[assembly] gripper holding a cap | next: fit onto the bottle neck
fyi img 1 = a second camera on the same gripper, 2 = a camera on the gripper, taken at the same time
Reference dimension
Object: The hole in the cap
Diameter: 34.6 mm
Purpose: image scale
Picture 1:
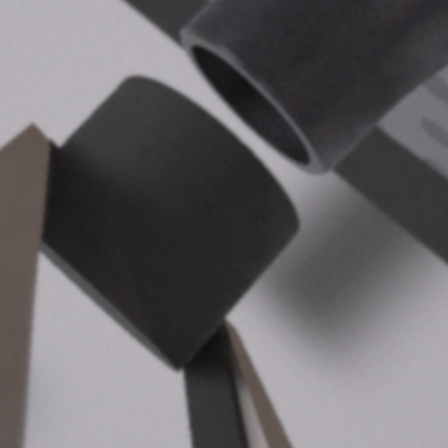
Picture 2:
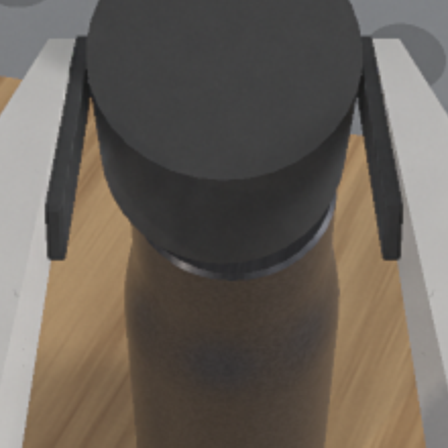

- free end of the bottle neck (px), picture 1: [249, 105]
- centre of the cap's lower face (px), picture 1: [208, 157]
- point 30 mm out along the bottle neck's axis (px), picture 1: [116, 235]
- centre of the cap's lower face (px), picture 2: [223, 137]
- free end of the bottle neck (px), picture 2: [232, 177]
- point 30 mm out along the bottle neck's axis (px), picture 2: [233, 56]
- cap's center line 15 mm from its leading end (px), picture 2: [223, 92]
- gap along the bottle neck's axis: 10.6 mm
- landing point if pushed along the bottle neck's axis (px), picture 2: [223, 177]
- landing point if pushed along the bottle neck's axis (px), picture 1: [254, 112]
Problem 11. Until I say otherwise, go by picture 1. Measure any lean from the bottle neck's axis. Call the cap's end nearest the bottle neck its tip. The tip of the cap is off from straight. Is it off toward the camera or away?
away
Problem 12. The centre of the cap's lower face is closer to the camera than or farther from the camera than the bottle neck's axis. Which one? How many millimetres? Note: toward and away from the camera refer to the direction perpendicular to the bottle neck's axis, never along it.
0.5 mm farther
